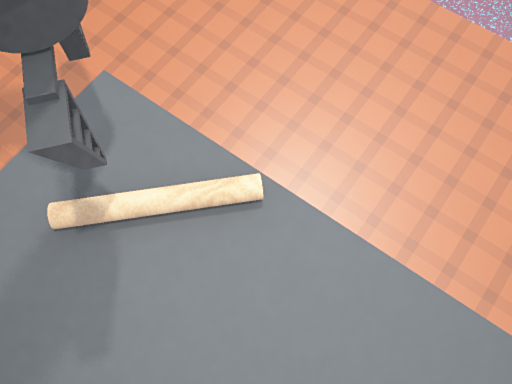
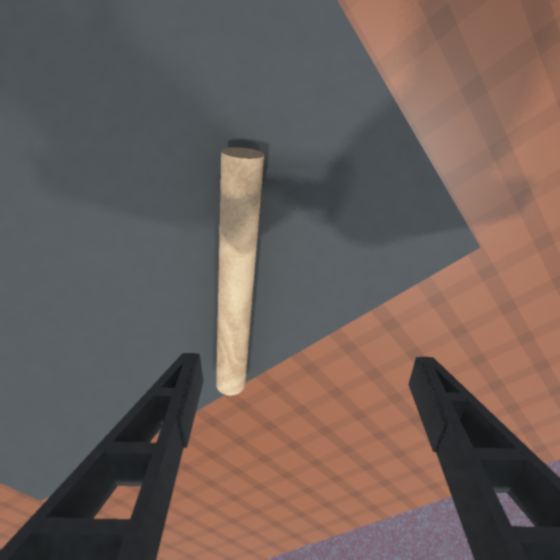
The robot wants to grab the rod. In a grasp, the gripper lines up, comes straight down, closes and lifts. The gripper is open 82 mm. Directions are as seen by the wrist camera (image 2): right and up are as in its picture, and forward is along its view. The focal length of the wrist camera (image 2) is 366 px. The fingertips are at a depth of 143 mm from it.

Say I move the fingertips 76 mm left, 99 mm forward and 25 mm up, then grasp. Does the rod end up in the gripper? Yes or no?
No
